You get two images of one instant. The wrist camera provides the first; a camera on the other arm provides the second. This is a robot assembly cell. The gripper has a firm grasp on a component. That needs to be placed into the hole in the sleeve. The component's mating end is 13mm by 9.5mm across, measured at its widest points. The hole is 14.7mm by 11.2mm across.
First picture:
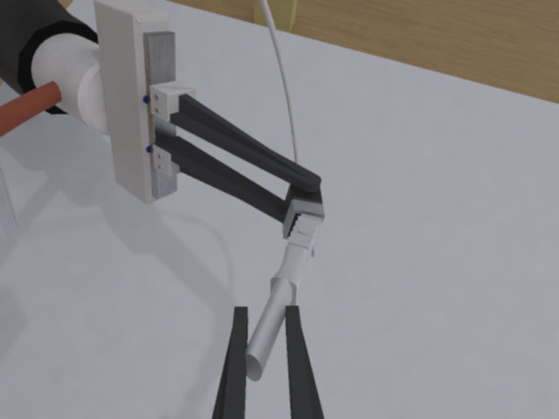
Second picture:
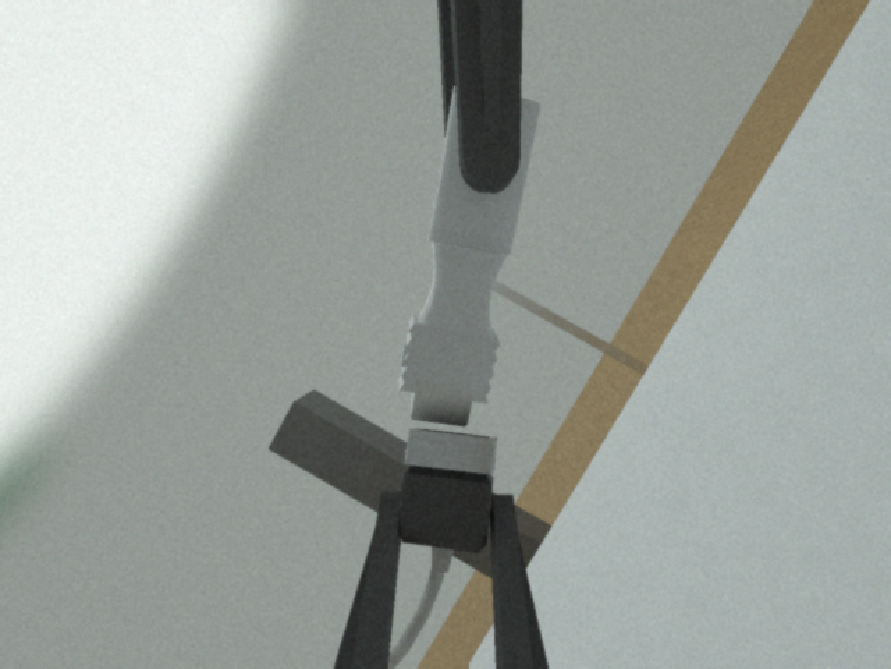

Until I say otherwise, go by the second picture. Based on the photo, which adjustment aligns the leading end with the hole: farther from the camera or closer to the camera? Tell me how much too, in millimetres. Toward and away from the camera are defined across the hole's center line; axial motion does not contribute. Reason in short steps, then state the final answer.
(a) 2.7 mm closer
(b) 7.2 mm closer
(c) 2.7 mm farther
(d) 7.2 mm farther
The second picture: leading end at [437, 416], hole at [455, 433]
The first picture: leading end at [311, 225], hole at [303, 227]
Let g be the gap along the axis, d the offset away from the second picture's camera, and s the offset to the right in the second picture
s ≈ -4.4 mm
In the second picture it looks 3.5 mm out along the axis: 1.0 g + 0.03 d = 3.5
In the first picture it looks 3.7 mm across the axis (right is positive): 0.97 d - 0.24 s = 3.7
Solving: g = 3.4 mm, d = 2.7 mm
Answer: a
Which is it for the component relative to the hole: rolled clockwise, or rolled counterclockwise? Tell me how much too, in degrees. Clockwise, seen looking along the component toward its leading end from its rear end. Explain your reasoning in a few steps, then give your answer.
Across its leading end, its midline runs from [411, 412] to [463, 419]
Matched to the hole, that would run from [412, 410] to [463, 422]
So it's rolled about 13° counterclockwise
Answer: Counterclockwise, 13°
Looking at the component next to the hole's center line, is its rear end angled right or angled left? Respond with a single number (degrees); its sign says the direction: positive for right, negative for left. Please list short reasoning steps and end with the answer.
Leading end at [437, 416]
50 mm back along its center line: [478, 199]
If it were straight, that would be at [460, 209]
The difference has a component of 16.5 px right
At about 4.37 px/mm, that's 16.5 / 4.37 = 3.8 mm
Its rear end leans asin(3.8 / 50) = 4° that way, so its leading end points left
Answer: 4
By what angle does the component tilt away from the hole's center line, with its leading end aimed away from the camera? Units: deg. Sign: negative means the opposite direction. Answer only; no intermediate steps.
20
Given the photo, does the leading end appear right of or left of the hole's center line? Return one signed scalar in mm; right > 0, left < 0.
-4.4
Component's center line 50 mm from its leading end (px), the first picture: [274, 314]
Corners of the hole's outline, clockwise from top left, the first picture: [295, 213], [319, 217], [310, 239], [288, 236]
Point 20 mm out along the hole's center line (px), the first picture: [306, 258]
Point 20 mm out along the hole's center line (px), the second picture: [464, 346]
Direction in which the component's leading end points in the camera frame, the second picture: [-0.18, 0.96, 0.21]
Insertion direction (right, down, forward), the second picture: [-0.11, 0.99, -0.13]
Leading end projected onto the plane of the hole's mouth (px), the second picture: [435, 430]
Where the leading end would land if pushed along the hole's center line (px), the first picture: [310, 220]
